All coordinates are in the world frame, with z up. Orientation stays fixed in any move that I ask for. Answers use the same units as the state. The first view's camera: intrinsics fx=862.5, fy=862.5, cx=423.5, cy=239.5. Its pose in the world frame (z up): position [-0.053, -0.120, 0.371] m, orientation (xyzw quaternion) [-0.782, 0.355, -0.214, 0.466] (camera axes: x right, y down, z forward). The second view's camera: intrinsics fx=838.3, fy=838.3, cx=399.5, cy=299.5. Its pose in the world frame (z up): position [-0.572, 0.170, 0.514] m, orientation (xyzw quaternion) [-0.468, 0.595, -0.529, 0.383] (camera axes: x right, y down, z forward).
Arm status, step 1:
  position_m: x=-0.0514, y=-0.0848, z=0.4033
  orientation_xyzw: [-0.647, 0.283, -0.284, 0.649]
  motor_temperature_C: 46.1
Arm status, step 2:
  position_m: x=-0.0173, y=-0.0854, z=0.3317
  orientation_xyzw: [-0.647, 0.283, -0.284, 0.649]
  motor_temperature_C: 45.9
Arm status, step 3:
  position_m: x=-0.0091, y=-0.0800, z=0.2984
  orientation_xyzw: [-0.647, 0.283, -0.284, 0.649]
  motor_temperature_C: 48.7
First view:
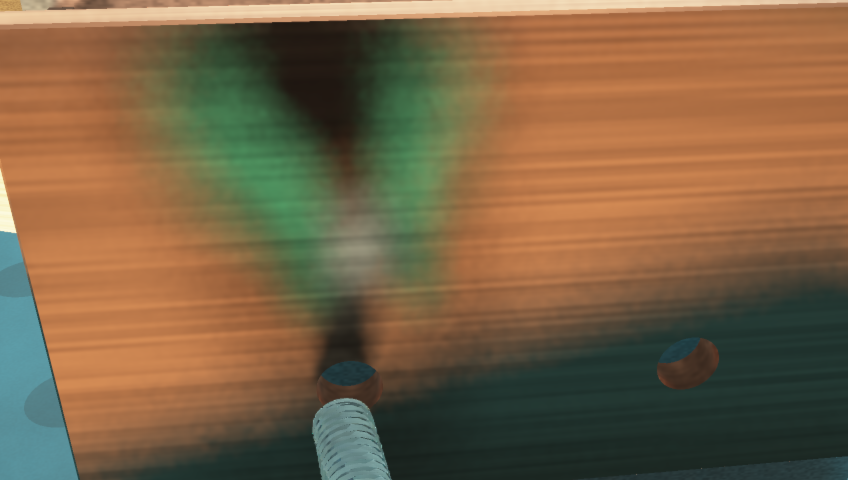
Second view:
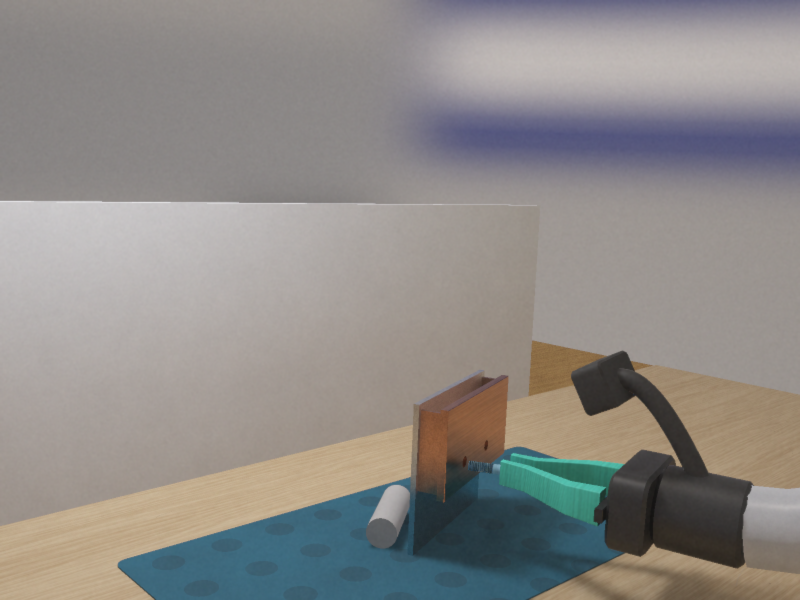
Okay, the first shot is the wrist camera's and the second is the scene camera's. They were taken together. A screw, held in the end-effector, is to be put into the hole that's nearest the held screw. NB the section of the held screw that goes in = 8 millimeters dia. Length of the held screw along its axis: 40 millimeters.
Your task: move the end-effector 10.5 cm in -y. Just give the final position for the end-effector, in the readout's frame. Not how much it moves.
x=-0.0091, y=-0.1850, z=0.2984
